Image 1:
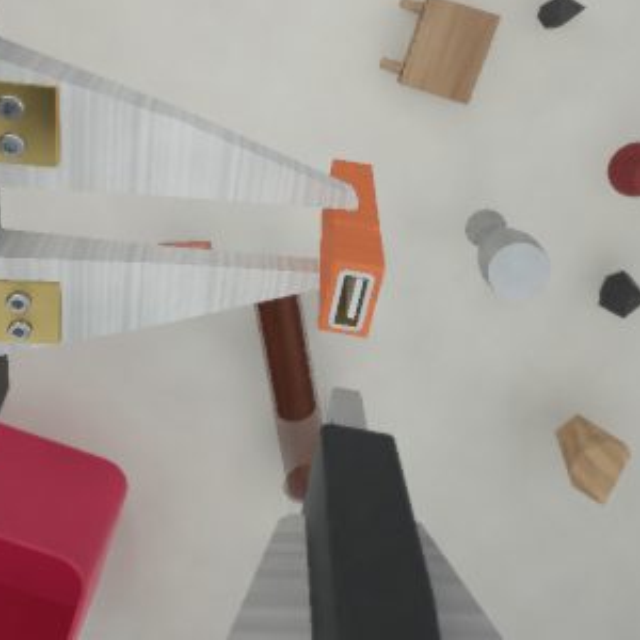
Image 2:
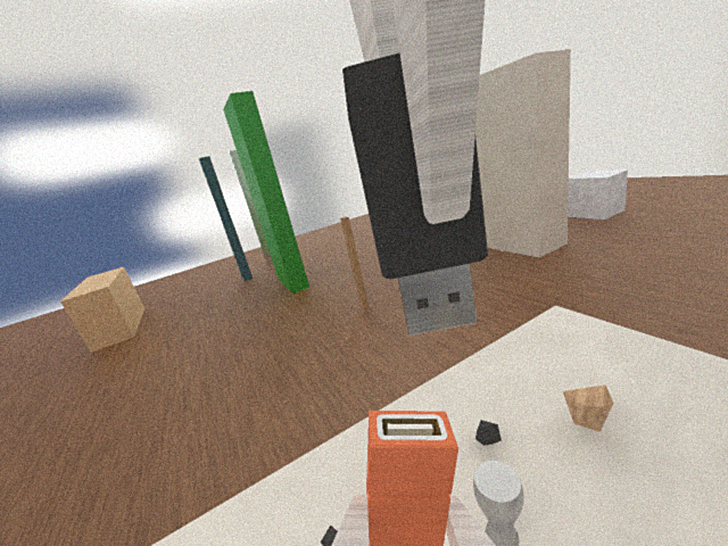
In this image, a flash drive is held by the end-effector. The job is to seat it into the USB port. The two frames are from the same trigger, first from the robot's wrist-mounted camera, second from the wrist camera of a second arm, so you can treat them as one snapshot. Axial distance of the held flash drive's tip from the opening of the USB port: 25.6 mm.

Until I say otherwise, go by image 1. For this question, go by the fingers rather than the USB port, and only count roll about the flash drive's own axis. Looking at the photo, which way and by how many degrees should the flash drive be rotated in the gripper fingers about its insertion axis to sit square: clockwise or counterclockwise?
counterclockwise, 8°
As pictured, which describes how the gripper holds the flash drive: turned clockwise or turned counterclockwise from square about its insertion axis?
It's held turned clockwise from square.
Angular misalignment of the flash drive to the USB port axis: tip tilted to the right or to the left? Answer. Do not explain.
left
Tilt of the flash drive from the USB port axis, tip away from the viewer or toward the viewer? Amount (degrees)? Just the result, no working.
13 degrees away
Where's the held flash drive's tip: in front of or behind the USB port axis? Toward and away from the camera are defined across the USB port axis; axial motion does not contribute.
behind
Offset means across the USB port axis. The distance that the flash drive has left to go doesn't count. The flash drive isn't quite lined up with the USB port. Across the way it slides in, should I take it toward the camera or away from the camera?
toward
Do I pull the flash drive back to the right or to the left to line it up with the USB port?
right
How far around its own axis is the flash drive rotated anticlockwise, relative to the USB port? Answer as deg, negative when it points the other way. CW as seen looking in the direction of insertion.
-2
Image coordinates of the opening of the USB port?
(350, 301)
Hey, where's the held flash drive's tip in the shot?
(339, 421)
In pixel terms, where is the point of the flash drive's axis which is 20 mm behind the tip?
(352, 524)
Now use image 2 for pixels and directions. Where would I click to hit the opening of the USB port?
(410, 426)
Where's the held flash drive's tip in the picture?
(440, 324)
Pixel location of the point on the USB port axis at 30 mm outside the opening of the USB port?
(422, 296)
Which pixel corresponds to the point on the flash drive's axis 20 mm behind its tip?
(422, 215)
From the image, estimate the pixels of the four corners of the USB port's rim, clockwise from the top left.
(381, 418), (437, 418), (442, 435), (383, 435)
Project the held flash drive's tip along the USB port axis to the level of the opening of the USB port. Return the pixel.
(427, 434)
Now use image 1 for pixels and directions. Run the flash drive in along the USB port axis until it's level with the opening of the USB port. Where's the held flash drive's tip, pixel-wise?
(337, 312)
